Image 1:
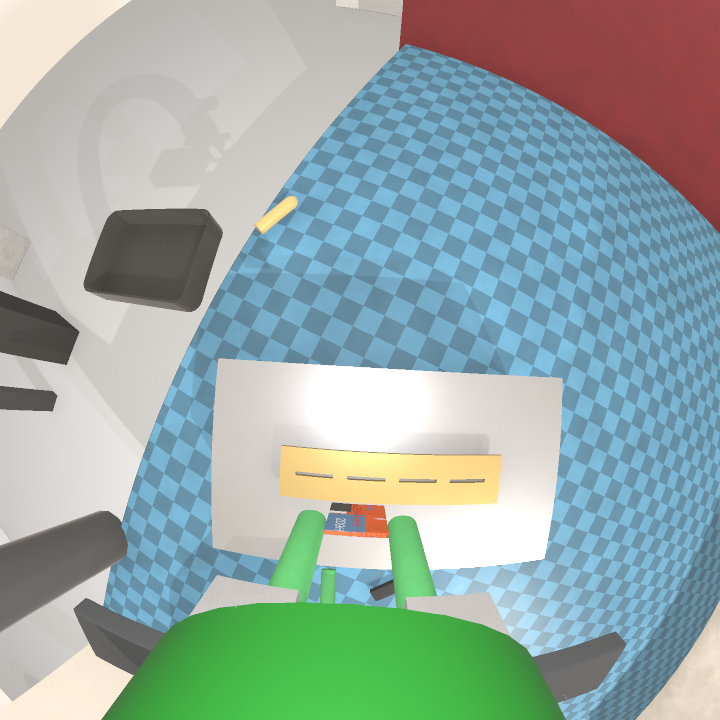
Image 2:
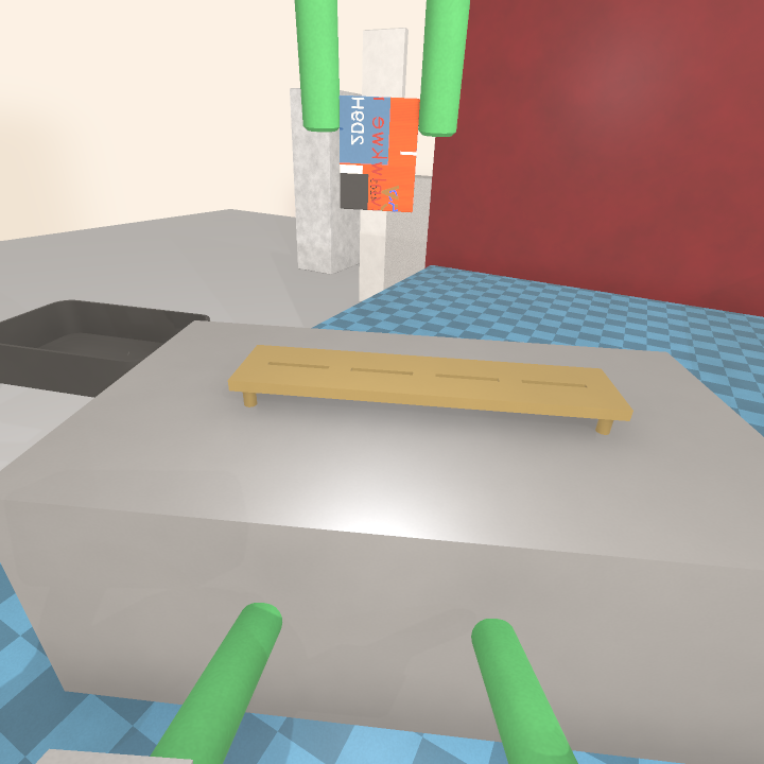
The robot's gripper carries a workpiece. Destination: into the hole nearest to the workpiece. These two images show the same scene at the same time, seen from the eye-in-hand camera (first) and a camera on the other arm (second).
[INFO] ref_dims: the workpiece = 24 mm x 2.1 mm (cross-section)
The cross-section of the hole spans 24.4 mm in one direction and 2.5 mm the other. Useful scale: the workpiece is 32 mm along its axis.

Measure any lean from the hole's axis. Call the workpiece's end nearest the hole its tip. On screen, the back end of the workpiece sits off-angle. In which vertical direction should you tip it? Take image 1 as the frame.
Up

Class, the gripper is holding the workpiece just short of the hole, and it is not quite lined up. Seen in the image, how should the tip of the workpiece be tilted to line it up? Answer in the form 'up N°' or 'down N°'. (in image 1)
down 2°

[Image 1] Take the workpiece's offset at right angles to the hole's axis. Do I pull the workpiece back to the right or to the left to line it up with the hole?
right

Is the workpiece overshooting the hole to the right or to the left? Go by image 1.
left

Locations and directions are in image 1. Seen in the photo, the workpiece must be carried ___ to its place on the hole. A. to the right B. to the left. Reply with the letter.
A
